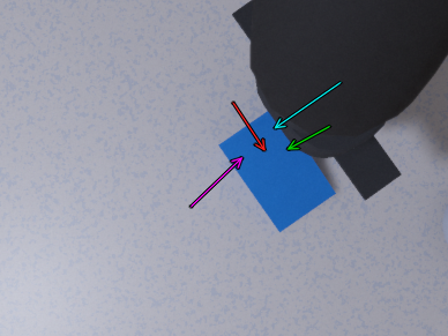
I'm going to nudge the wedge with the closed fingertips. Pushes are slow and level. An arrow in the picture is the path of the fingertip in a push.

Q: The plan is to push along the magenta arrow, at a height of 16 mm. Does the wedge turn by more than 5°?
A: Yes
